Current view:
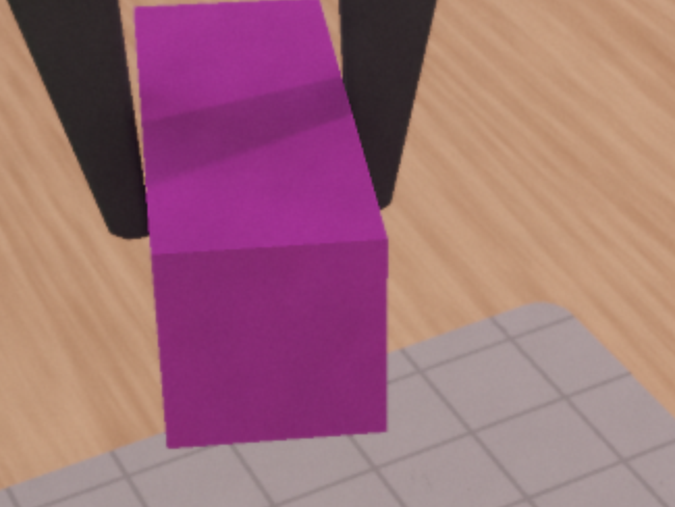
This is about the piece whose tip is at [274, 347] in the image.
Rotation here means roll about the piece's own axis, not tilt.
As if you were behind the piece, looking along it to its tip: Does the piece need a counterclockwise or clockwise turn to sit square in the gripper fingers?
clockwise

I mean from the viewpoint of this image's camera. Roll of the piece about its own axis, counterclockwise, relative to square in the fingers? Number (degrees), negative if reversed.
-2.7

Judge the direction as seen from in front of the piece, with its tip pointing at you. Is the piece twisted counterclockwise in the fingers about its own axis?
no
